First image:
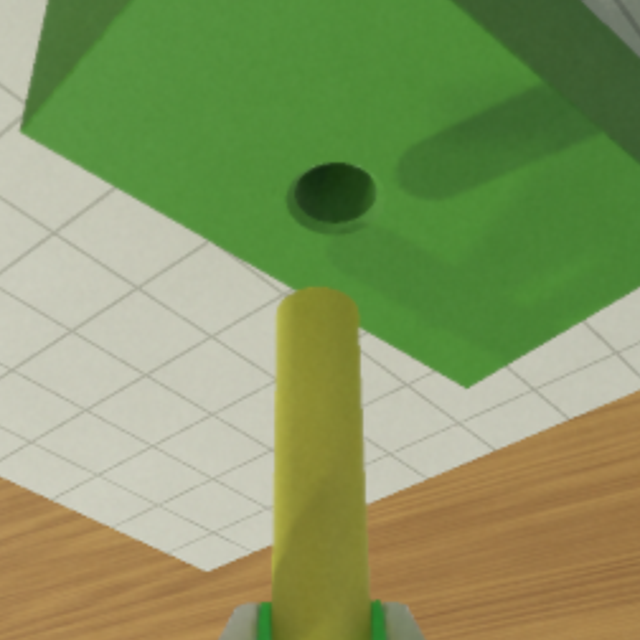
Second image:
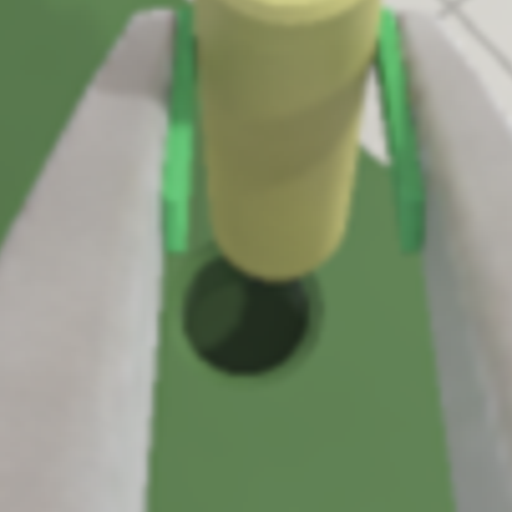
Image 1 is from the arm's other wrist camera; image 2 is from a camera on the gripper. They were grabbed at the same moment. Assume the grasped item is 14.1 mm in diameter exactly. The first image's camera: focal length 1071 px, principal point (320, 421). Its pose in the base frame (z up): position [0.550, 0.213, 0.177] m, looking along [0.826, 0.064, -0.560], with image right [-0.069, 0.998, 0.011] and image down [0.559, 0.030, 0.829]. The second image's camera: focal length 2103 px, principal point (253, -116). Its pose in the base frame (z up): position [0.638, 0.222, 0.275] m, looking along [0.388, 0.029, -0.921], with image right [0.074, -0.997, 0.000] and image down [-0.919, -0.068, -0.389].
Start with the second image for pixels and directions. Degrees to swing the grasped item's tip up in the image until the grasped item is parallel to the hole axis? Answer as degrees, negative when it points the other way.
0
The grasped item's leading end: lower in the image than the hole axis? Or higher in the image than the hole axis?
Higher
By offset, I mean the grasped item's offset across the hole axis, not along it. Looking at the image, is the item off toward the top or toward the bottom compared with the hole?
It's off toward the top of the image.
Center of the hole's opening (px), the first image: (335, 199)
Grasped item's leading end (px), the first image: (317, 310)
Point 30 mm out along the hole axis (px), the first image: (339, 332)
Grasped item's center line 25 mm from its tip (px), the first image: (318, 432)
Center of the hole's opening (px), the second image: (245, 309)
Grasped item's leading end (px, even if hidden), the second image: (278, 214)
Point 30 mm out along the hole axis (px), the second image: (243, 249)
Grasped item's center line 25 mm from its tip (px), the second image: (280, 150)
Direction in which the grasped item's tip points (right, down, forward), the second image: [0.00, 0.39, 0.92]
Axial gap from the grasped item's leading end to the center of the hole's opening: 20 mm
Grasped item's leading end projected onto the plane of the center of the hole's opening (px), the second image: (276, 257)
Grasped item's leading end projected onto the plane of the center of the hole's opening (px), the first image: (316, 224)
